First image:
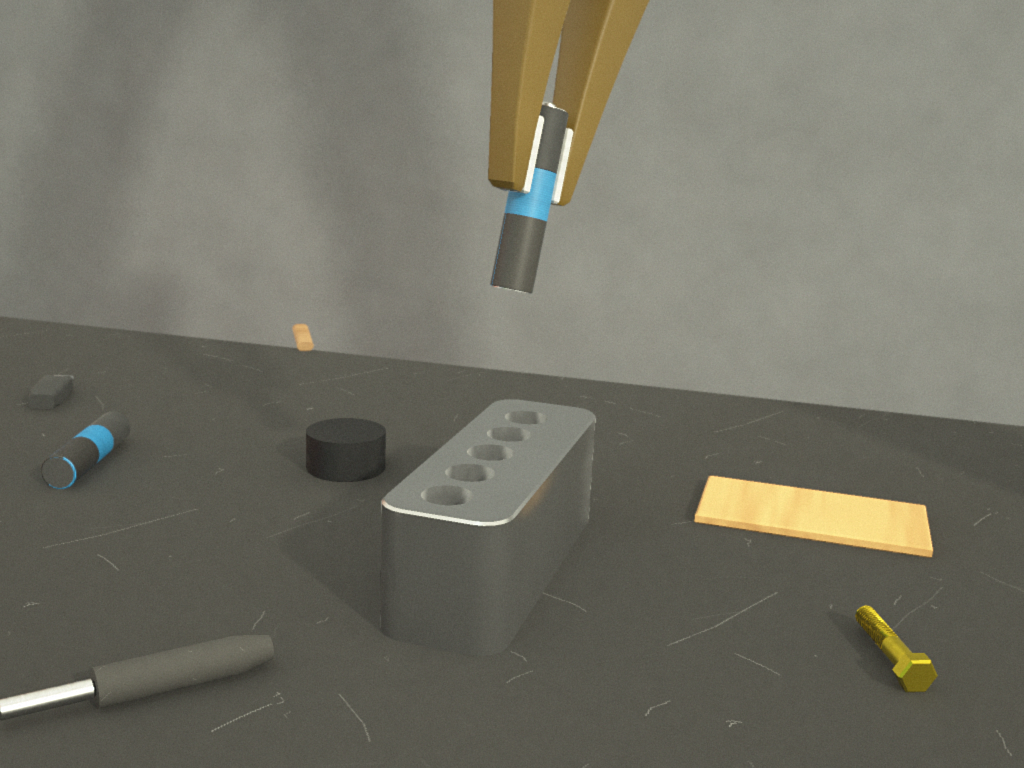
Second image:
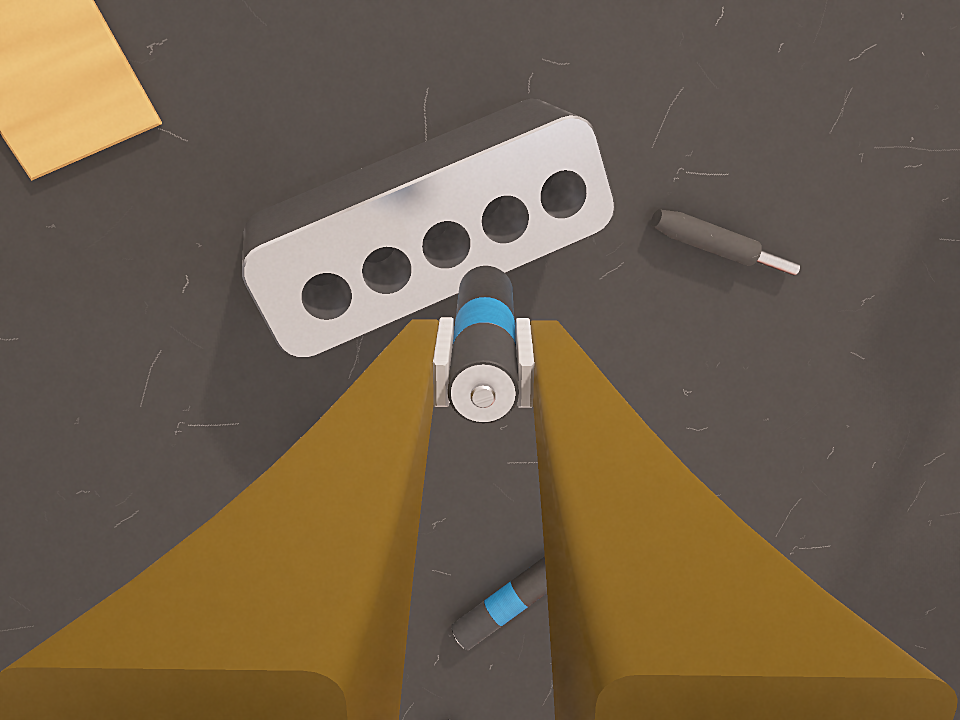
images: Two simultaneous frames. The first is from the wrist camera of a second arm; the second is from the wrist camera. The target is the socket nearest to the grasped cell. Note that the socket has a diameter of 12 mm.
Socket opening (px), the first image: (490, 452)
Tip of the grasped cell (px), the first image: (511, 290)
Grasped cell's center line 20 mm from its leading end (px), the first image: (527, 208)
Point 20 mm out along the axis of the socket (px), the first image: (493, 376)
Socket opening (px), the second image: (446, 245)
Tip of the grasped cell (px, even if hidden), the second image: (485, 290)
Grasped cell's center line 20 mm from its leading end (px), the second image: (484, 330)
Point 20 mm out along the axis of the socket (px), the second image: (465, 270)
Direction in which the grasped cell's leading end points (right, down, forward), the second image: [0.01, -0.41, 0.91]
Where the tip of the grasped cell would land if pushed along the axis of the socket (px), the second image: (442, 231)
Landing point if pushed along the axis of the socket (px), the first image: (503, 454)
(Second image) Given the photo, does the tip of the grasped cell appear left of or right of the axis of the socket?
Left
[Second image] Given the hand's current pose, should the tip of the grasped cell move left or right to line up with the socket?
Right
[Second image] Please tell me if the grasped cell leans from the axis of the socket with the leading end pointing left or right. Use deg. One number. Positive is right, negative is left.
15
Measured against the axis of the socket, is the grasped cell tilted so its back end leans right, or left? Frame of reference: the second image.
Left
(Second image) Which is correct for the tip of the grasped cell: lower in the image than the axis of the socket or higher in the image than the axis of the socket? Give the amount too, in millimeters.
3.4 mm higher
